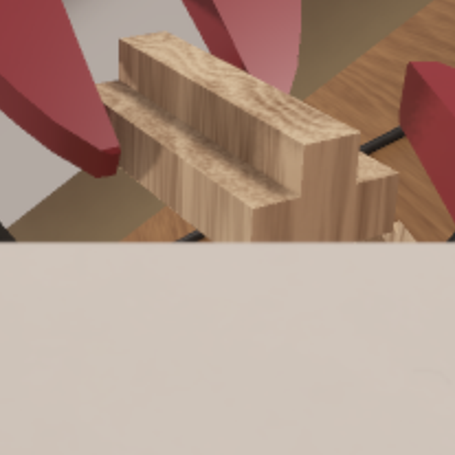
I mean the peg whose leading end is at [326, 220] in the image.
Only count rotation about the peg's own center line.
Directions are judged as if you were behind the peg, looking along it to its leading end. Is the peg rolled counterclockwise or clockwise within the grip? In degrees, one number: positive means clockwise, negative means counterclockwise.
-5
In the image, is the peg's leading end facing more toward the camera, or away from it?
Toward
